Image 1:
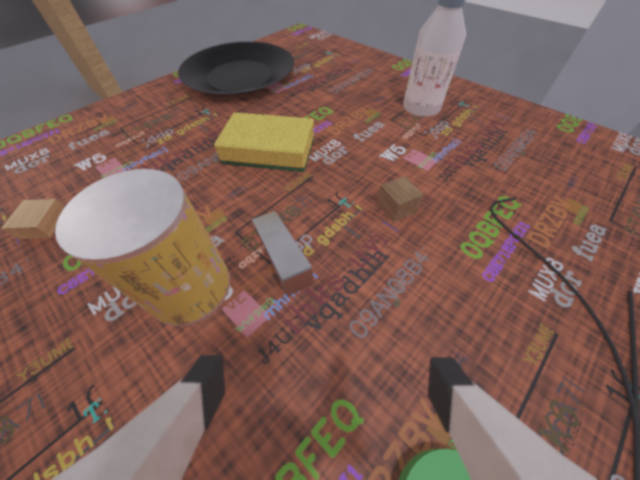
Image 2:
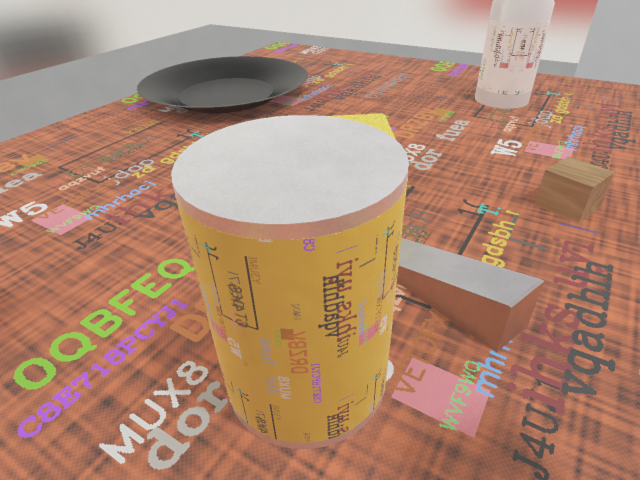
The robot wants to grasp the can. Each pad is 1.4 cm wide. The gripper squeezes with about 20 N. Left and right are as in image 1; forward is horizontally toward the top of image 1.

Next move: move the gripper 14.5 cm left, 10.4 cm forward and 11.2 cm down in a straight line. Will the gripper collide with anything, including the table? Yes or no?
Yes
